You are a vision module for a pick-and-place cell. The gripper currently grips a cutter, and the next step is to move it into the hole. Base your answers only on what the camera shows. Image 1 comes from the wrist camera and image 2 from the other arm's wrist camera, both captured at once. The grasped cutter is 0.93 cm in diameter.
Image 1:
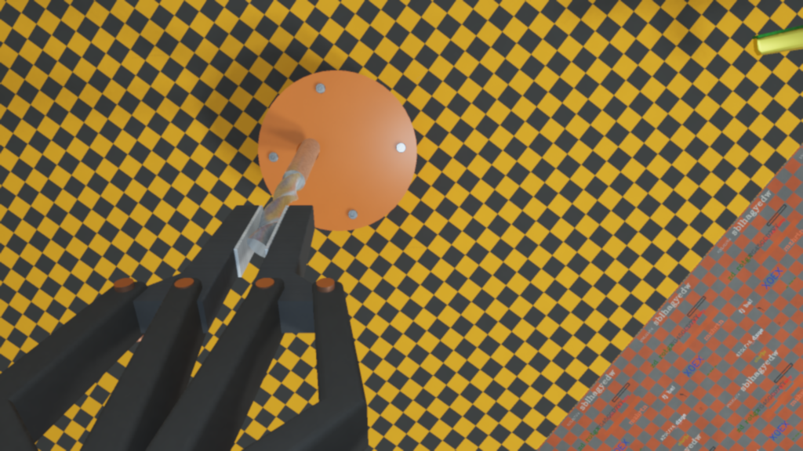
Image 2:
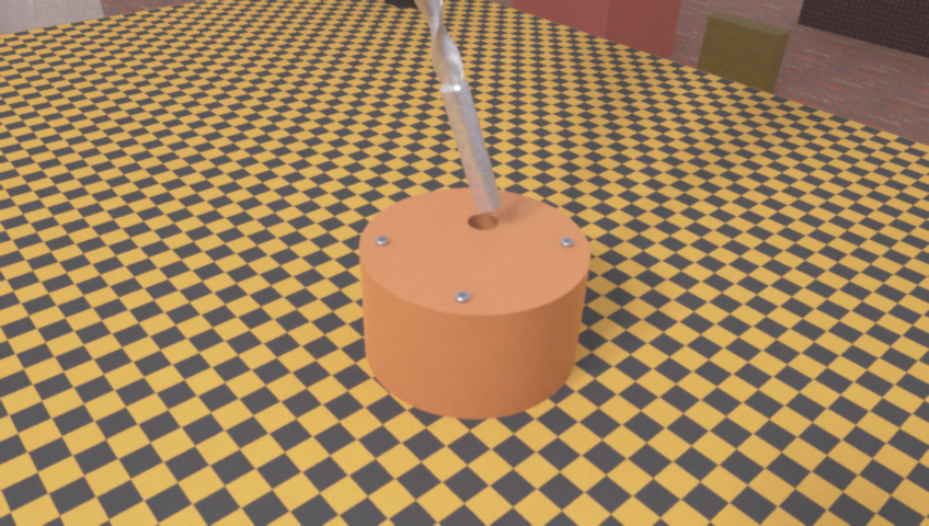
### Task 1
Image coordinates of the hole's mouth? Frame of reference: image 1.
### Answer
(307, 152)
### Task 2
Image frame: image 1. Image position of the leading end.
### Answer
(310, 147)
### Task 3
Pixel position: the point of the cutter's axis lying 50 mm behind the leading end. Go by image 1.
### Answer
(291, 184)
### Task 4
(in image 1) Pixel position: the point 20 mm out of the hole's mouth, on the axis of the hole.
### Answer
(298, 152)
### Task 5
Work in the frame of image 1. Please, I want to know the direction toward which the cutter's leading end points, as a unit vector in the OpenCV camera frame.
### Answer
[0.00, -0.43, 0.90]
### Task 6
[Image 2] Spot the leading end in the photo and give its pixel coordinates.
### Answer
(489, 208)
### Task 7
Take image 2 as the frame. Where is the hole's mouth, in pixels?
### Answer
(483, 221)
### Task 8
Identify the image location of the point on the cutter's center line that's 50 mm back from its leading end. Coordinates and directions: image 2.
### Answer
(450, 73)
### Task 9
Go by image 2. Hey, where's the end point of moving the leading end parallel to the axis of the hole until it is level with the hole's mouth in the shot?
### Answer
(488, 227)
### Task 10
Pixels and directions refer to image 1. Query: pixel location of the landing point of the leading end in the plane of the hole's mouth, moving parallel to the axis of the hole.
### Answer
(313, 146)
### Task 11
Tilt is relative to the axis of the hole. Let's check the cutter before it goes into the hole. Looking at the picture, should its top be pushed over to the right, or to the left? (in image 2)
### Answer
Right
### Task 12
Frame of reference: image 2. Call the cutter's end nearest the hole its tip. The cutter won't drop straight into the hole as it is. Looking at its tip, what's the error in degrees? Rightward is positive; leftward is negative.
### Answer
+17°
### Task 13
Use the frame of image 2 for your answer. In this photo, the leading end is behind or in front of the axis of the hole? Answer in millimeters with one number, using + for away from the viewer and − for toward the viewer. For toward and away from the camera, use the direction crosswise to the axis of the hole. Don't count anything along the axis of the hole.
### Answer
-3.6
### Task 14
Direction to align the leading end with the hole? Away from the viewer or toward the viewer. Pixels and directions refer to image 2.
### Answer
away
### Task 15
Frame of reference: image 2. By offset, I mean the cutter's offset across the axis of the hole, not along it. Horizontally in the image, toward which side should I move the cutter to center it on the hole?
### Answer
The left.
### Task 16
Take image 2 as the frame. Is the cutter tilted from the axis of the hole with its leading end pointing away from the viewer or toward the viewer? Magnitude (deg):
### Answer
toward, 1 degree
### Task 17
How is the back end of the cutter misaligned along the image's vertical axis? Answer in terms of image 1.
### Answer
Tilted down
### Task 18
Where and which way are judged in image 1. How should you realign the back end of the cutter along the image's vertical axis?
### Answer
Tilt it up
